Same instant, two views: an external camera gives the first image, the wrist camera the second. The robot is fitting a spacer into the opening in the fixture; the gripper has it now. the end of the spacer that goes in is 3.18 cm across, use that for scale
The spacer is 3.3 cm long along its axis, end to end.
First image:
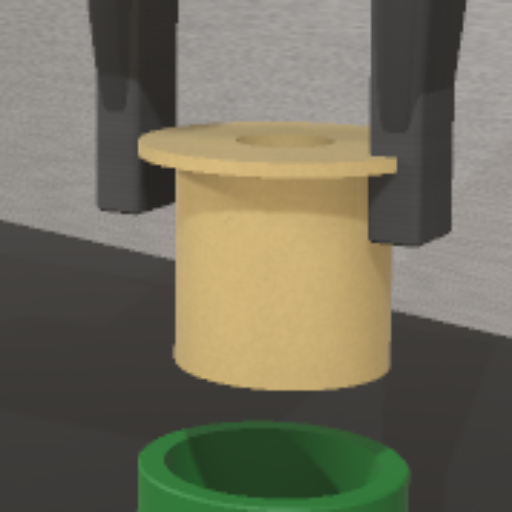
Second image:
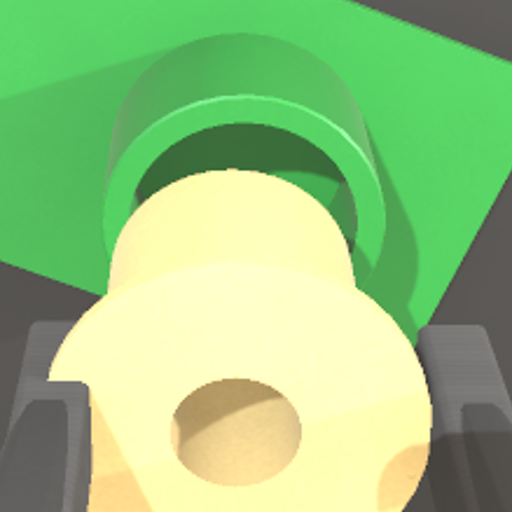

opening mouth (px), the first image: (272, 461)
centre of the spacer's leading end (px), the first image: (281, 360)
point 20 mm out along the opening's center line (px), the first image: (273, 332)
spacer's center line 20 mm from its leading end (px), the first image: (283, 228)
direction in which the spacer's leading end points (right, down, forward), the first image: [0.01, 0.99, 0.14]
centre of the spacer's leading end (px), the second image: (230, 277)
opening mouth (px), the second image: (242, 227)
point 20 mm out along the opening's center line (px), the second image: (246, 301)
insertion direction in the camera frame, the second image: [0.02, -0.38, 0.92]
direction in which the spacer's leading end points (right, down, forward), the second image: [0.02, -0.39, 0.92]
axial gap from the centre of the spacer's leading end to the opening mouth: 16.3 mm
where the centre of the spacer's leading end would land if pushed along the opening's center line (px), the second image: (228, 219)
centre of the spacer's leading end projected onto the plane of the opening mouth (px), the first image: (280, 466)
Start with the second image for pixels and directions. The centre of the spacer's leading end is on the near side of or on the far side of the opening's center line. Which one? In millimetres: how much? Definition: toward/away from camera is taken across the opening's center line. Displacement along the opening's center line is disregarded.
1.4 mm to the near side
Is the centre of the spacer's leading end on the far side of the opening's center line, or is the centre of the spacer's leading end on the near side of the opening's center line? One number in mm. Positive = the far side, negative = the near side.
-1.4
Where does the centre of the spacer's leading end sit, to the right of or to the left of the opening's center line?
left
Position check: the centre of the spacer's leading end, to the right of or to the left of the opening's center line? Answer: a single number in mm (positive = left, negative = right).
1.9
